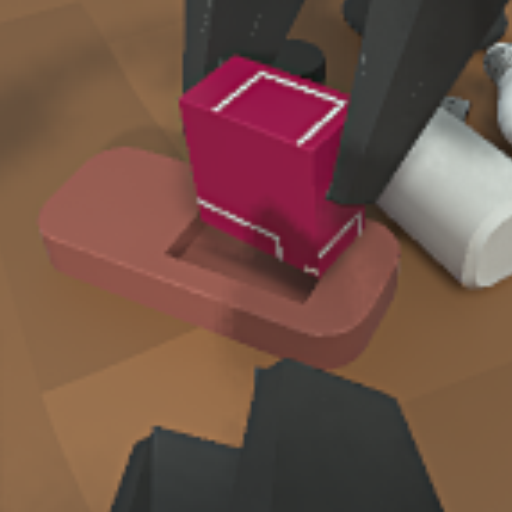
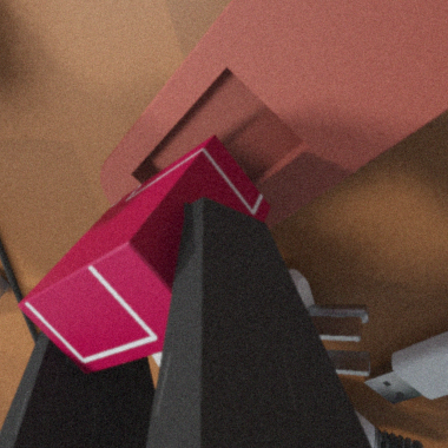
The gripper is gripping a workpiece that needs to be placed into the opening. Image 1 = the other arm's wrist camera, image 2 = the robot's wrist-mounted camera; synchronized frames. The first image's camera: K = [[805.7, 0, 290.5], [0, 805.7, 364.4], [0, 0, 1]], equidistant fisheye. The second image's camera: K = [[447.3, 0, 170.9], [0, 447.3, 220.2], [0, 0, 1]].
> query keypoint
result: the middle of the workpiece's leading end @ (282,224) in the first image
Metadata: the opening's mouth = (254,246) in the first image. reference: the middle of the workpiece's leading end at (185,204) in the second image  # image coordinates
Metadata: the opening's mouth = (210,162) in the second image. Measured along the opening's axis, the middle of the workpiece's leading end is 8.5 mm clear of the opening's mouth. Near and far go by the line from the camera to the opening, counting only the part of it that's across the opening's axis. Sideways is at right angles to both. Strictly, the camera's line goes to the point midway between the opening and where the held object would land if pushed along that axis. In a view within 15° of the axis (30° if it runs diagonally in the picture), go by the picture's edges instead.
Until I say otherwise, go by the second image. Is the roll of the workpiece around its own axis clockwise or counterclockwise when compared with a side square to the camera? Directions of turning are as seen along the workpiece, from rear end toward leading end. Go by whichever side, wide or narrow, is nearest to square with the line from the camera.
clockwise
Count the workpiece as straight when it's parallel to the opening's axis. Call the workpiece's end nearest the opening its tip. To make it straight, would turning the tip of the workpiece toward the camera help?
Yes
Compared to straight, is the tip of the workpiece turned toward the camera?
No
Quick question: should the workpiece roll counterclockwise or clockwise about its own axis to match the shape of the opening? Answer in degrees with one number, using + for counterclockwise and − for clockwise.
+9
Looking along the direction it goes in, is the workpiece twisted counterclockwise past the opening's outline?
No.
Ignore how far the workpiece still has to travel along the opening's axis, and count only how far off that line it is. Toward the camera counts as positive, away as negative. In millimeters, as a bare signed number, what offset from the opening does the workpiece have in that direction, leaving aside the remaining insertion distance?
-7.2
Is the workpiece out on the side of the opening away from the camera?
Yes
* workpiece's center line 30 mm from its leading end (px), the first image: (272,123)
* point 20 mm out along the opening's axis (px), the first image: (250,184)
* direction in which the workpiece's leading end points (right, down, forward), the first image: [0.06, 0.57, 0.82]
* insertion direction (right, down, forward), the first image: [0.02, 0.60, 0.80]
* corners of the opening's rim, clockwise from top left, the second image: (226,66), (310,147), (198,234), (130,174)
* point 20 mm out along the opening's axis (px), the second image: (178,213)
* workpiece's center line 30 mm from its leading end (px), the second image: (122,293)
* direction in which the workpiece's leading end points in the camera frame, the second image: [0.40, -0.55, 0.74]
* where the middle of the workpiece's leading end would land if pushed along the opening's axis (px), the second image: (198,184)
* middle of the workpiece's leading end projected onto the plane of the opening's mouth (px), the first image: (283,250)
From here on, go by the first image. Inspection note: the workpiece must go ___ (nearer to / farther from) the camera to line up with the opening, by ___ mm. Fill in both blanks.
Farther from, 1.9 mm
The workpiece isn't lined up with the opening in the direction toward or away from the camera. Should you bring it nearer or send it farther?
Farther
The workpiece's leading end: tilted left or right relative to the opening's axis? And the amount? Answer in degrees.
right, 2 degrees
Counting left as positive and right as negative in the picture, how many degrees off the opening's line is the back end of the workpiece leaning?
2°
